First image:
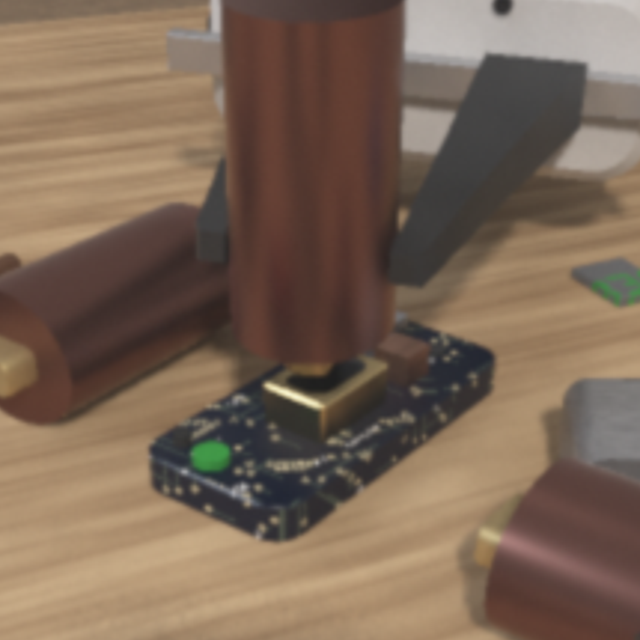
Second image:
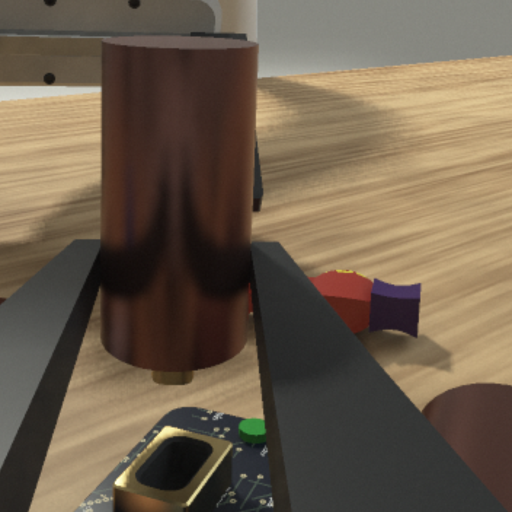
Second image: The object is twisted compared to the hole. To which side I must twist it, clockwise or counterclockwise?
Clockwise

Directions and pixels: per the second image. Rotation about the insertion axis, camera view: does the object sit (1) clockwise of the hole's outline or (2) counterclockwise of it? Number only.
2

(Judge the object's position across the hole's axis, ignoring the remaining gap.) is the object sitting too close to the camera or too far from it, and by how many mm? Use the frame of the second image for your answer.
too far from the camera, 15 mm
